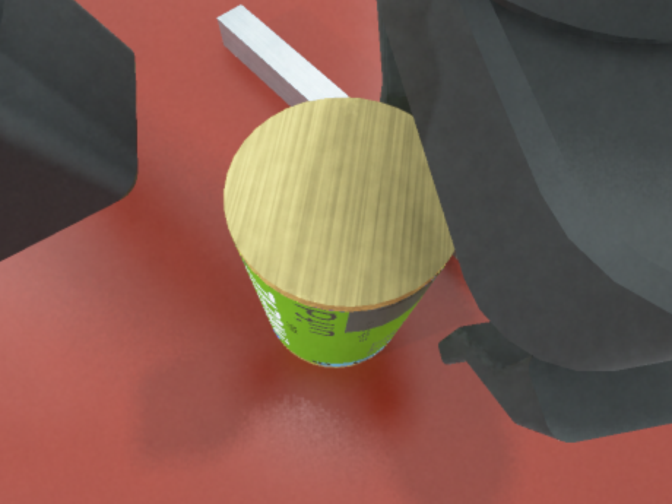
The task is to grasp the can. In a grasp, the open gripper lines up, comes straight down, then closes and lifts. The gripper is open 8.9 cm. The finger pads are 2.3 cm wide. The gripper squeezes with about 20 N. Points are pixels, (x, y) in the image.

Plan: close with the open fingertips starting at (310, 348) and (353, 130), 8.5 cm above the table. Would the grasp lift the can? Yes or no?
Yes
